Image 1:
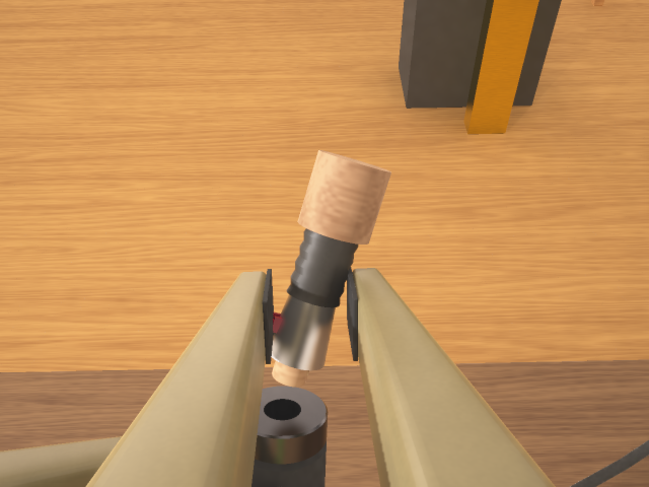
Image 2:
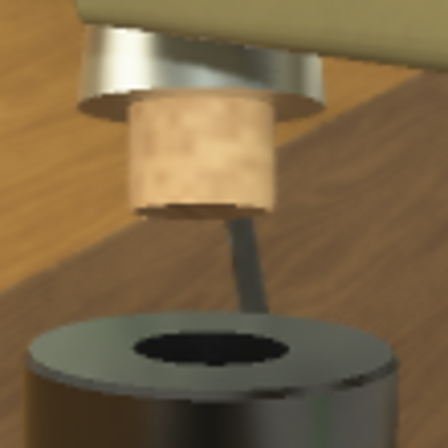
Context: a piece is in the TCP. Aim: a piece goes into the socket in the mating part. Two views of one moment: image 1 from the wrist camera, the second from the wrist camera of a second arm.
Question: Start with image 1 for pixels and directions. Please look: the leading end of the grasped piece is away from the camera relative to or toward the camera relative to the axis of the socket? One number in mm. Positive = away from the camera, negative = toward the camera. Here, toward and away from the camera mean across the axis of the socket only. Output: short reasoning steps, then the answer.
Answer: Image 1: leading end at [288, 378], socket at [282, 409]
Image 2: leading end at [200, 212], socket at [210, 348]
Let g be the gap along the axis, d the offset away from image 1's camera, and s the offset to the right in image 1
s ≈ 1.2 mm
In image 1 it looks 6.2 mm out along the axis: 0.84 g + 0.55 d = 6.2
In image 2 it looks -0.6 mm across the axis (right is positive): -0.95 d + 0.31 s = -0.6
Solving: g = 6.7 mm, d = 1.0 mm
Answer: 1.0
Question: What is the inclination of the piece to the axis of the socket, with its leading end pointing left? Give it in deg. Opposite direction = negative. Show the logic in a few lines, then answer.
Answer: Leading end at [288, 378]
30 mm back along its center line: [329, 244]
If it were straight, that would be at [290, 243]
The difference has a component of 39.2 px right
At about 5.03 px/mm, that's 39.2 / 5.03 = 7.8 mm
Its tail end leans asin(7.8 / 30) = 15° that way, so its leading end points left
Answer: 15
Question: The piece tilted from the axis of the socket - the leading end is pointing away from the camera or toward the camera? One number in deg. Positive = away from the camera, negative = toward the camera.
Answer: -6
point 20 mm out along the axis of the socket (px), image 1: [283, 323]
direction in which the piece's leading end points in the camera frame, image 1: [-0.29, 0.94, 0.19]
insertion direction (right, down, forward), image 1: [-0.03, 0.95, 0.30]
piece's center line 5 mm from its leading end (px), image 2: [200, 114]
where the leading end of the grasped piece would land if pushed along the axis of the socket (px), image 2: [199, 342]
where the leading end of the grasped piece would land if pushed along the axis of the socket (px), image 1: [288, 406]
